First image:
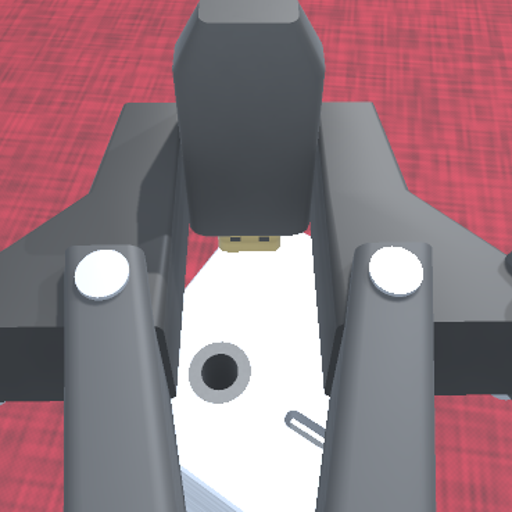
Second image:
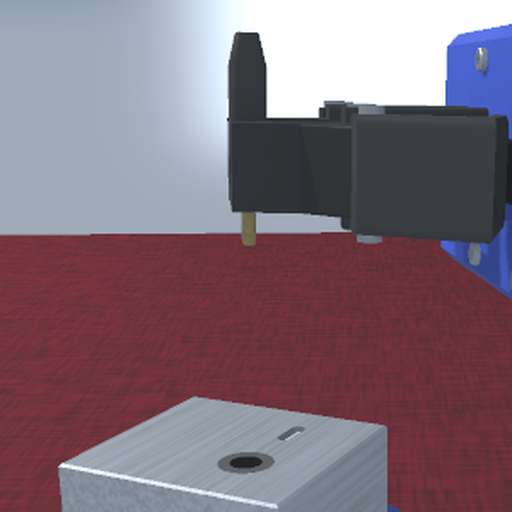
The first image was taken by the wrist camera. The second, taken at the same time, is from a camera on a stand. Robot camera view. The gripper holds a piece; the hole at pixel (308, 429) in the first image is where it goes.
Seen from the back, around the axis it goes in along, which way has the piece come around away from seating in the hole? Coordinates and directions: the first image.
Counterclockwise
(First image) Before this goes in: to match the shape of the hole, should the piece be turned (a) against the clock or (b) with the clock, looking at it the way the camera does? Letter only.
b
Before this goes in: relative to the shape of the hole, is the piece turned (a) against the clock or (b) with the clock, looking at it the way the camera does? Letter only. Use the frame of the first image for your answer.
a
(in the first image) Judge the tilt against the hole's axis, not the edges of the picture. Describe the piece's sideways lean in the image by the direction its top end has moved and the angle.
Right, 2°
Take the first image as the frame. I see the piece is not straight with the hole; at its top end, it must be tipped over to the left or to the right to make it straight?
It must be tipped to the left.
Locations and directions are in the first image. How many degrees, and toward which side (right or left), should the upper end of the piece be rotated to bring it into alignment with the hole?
2° to the left
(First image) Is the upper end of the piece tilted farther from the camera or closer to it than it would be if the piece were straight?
closer
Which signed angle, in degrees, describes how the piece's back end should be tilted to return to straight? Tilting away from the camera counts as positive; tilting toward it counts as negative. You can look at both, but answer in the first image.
+2°
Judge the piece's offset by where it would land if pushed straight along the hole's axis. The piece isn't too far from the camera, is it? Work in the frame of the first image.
Yes, it is.
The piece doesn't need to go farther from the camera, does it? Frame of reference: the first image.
No, it doesn't.
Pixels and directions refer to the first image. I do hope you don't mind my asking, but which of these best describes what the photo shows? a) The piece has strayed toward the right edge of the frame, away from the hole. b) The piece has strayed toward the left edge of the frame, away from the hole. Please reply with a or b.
b
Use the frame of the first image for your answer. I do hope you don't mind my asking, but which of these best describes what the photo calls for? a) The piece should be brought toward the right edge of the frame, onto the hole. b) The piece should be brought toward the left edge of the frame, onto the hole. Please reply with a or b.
a
